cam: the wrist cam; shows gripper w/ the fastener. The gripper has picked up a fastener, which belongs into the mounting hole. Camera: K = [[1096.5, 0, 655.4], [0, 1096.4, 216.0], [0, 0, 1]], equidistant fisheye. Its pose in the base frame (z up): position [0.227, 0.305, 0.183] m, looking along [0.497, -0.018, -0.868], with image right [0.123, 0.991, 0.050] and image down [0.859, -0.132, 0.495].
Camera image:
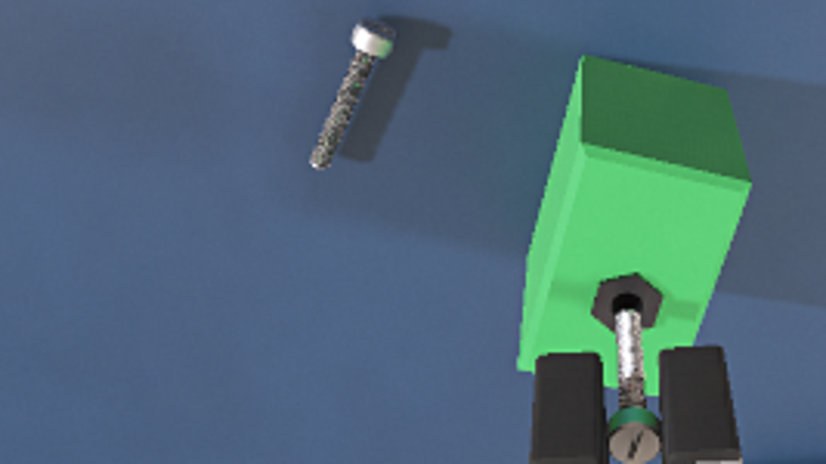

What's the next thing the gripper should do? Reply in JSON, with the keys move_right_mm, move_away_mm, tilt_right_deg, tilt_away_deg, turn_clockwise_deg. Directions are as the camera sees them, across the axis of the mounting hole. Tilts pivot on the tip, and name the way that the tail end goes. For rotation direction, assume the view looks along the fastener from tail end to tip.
{"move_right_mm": -0.1, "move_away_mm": -0.1, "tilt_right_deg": 0, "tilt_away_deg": 0, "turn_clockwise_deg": 0}
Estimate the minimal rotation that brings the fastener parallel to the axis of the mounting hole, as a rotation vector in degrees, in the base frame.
[0, 0, 0]
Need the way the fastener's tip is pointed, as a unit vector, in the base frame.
[0.00, 0.00, -1.00]
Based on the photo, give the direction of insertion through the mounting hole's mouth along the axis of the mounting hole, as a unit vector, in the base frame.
[0.00, 0.00, -1.00]
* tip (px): [628, 319]
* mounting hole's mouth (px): [627, 306]
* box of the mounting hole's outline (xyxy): [610, 292, 643, 320]
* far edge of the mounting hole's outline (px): [627, 320]
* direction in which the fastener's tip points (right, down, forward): [-0.05, -0.49, 0.87]
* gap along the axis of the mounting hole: 3.4 mm
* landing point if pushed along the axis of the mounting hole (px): [627, 306]
